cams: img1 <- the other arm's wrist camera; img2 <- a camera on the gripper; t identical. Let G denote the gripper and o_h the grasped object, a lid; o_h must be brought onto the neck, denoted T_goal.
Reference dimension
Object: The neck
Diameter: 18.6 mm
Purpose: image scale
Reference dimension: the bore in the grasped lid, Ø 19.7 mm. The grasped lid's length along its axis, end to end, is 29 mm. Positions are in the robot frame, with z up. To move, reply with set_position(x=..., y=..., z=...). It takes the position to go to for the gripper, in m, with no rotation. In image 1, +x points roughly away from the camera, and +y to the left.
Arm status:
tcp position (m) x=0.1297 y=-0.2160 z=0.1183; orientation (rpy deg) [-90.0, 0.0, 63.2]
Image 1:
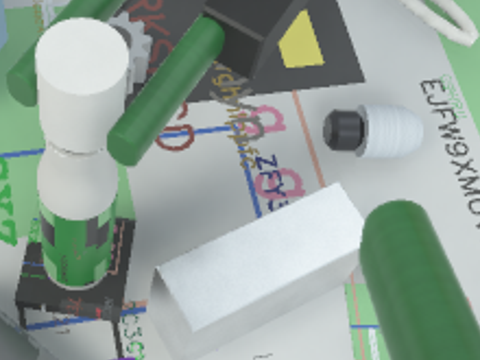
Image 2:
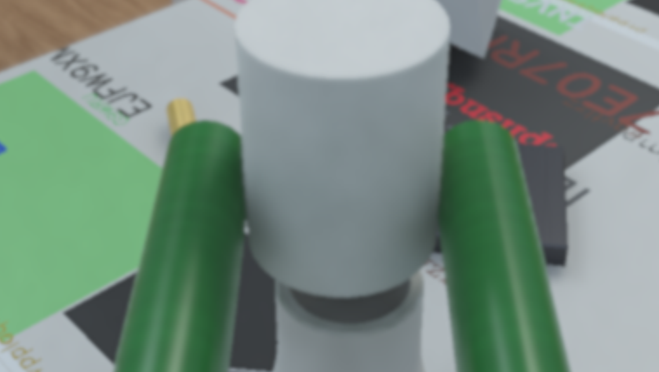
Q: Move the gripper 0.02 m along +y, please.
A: set_position(x=0.1297, y=-0.1960, z=0.1183)

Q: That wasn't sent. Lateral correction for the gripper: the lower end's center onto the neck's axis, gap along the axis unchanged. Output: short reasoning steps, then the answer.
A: Now at x=0.1297 y=-0.2160 z=0.1183
Move by x=0.0003 y=0.0009 z=0.0000
x: 0.1297 + 0.0003 = 0.1300
y: -0.2160 + 0.0009 = -0.2151
z: 0.1183 + 0.0000 = 0.1183
Answer: set_position(x=0.1300, y=-0.2151, z=0.1183)
